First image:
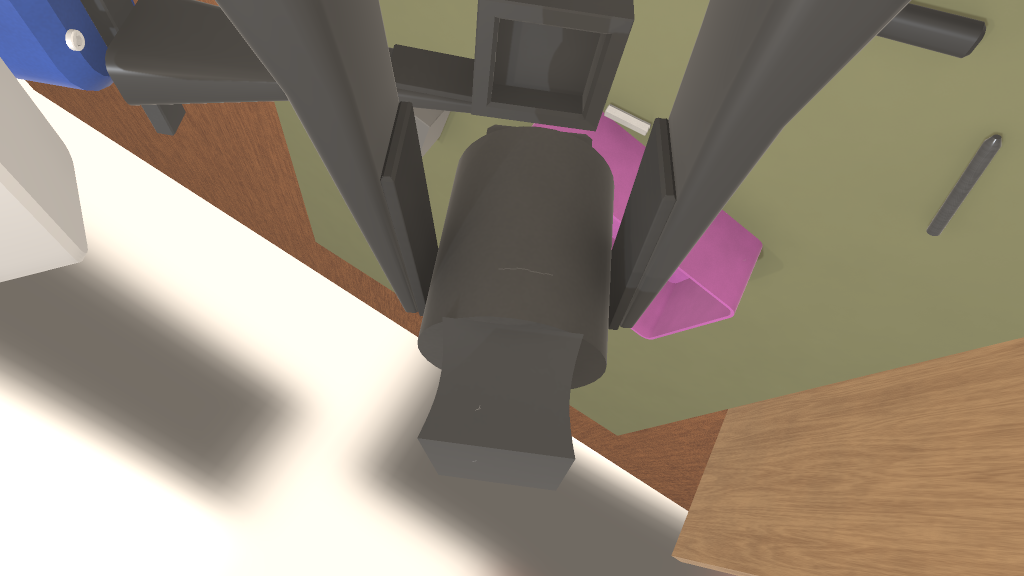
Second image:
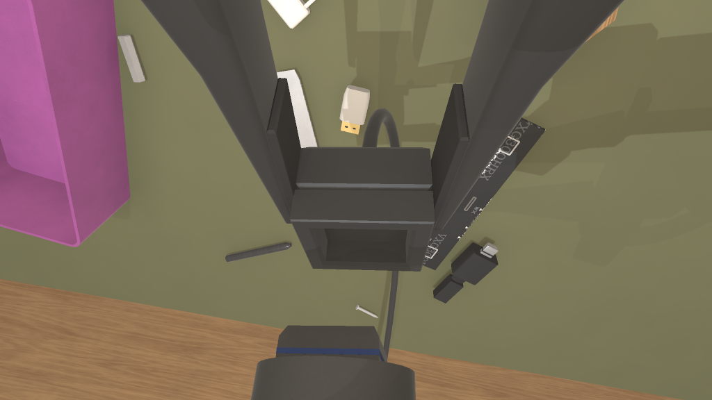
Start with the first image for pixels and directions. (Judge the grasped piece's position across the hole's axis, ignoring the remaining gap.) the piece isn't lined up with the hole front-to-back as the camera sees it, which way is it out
back, away from the camera

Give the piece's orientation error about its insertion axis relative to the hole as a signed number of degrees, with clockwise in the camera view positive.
-5°

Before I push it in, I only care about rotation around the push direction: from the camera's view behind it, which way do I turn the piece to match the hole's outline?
Clockwise

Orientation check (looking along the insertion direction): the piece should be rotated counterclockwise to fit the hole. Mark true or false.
False

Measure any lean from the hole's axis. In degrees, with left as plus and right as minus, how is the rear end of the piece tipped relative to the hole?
+3°

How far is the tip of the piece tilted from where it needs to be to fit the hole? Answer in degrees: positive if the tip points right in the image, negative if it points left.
+3°

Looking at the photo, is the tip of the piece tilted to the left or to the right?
To the right.
